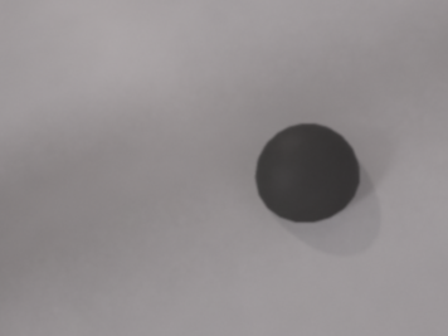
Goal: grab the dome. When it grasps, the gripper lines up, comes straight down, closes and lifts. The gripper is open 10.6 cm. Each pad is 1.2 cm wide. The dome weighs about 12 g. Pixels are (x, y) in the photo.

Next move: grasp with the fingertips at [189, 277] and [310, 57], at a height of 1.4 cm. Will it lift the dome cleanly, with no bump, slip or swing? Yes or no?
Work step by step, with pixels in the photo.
Way in: clear.
The fingers overlap it by 0.3 cm from their tips.
They meet a corner or a slope.
That's too steep for friction to hold.
Answer: No
